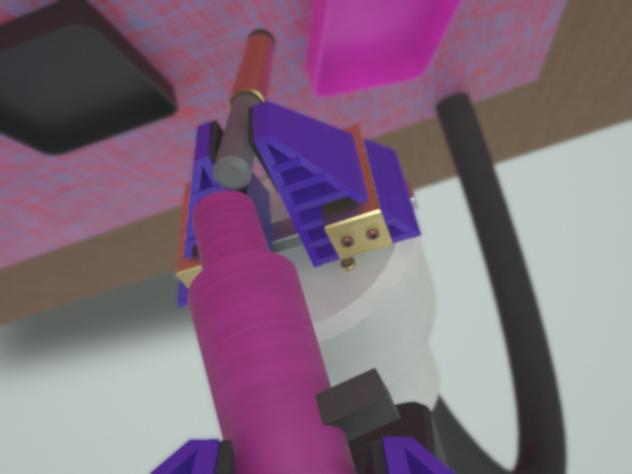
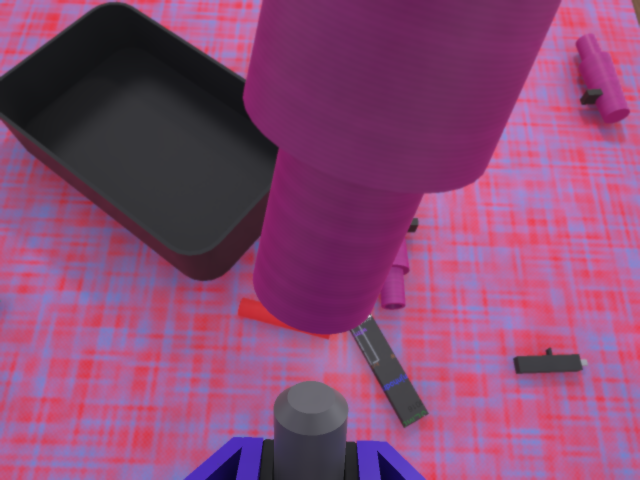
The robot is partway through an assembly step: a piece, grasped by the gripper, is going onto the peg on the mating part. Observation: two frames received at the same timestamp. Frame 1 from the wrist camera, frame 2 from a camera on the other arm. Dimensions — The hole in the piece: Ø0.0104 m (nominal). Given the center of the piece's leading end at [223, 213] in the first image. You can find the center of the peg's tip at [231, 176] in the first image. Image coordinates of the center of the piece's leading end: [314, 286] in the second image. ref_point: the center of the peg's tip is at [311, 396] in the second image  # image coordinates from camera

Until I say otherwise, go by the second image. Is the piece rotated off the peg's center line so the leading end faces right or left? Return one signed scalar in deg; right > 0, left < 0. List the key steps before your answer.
Leading end at [314, 286]
30 mm back along its center line: [393, 39]
If it were straight, that would be at [322, 12]
The difference has a component of 66.5 px right
At about 11.18 px/mm, that's 66.5 / 11.18 = 5.9 mm
Its tail end leans asin(5.9 / 30) = 11° that way, so its leading end points left
So: -11

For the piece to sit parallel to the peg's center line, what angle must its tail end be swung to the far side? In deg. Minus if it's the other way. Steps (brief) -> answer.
If it were straight, the piece would be seen about 61° from end-on
It's seen about 45° from end-on
Its tail end leans 61 - 45 = 16° to the near side, so its leading end points to the far side
So: 16
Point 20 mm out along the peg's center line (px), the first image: [221, 220]
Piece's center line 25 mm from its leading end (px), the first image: [246, 297]
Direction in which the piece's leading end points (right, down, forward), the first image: [-0.30, -0.71, 0.64]
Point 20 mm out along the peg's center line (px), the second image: [315, 262]
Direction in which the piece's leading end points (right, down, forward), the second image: [-0.23, 0.74, 0.64]
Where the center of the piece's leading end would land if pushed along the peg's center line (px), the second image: [310, 397]
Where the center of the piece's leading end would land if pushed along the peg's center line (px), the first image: [231, 177]
